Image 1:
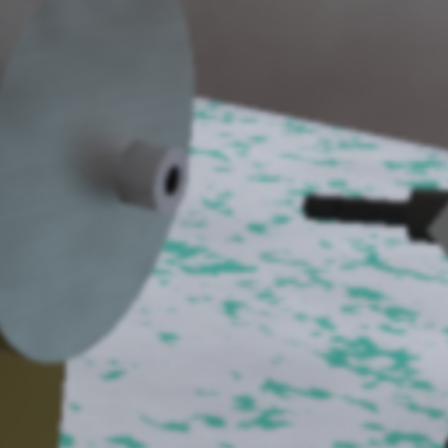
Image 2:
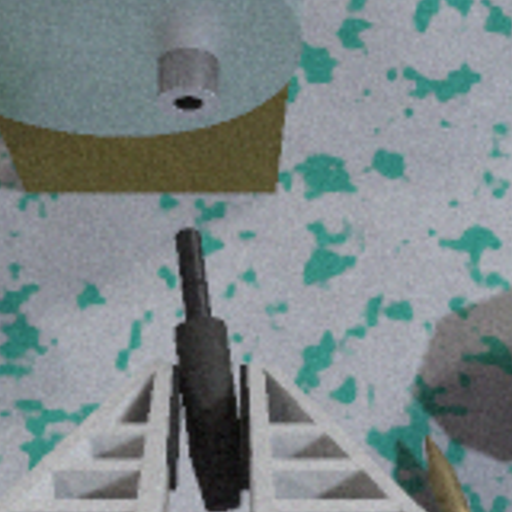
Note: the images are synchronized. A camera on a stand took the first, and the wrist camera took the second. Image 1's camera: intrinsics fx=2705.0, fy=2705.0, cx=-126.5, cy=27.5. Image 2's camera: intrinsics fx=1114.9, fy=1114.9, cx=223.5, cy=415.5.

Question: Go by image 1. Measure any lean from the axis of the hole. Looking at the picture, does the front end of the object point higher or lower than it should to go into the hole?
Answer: lower

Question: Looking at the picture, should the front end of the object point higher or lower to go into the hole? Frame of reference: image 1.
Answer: higher

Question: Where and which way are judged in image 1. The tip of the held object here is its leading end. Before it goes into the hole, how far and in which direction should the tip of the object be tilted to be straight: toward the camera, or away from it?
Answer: 6° away from the camera

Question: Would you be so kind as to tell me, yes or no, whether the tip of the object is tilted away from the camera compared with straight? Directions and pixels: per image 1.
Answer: No
